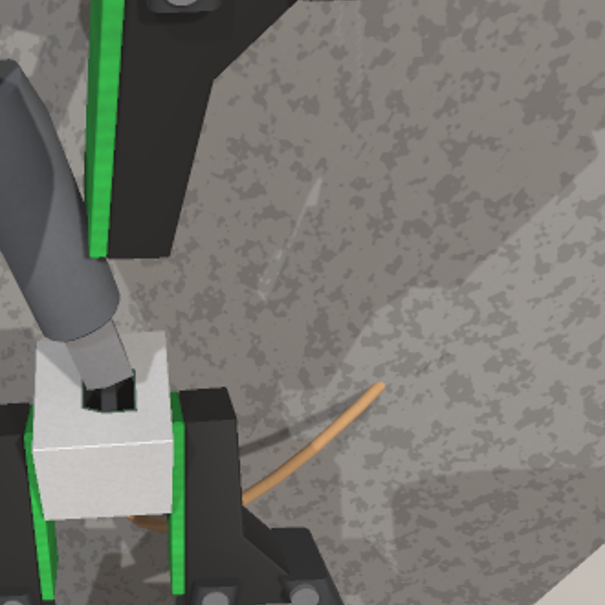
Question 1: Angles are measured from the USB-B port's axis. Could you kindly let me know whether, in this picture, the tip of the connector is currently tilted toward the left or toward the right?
The tip is tilted toward the right.
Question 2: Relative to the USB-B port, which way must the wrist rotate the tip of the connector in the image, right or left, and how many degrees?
Left, 16 degrees
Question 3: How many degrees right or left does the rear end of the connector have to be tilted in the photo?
16° right.
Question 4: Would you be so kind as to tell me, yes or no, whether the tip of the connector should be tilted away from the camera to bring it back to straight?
Yes
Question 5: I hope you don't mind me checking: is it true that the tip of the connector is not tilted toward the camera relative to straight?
No
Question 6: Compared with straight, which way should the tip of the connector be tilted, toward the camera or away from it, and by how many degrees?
Away from the camera, 2°
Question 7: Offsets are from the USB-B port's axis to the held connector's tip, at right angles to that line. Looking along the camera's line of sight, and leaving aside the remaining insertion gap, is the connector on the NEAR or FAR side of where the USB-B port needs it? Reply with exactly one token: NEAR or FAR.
FAR
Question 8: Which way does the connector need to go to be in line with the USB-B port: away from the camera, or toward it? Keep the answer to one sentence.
It needs to go toward the camera.
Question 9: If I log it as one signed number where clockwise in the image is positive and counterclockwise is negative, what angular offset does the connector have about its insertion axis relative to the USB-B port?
-11°
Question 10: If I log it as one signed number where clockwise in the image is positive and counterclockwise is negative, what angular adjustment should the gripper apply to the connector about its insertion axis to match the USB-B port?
11°
